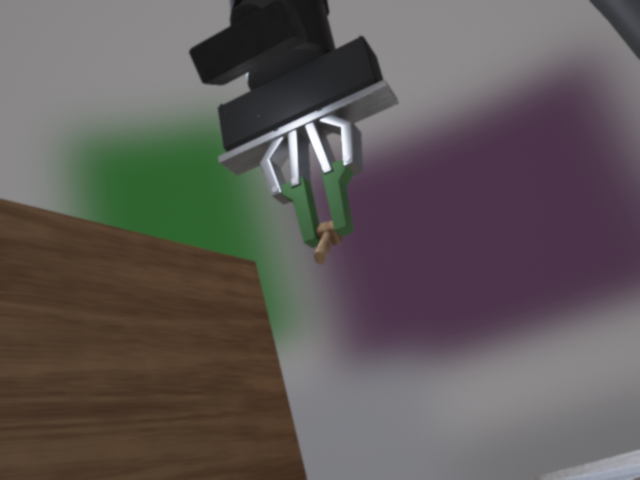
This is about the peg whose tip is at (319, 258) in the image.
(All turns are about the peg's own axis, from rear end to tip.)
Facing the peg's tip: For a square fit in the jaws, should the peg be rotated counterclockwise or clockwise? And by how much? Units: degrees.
Counterclockwise, 9 degrees
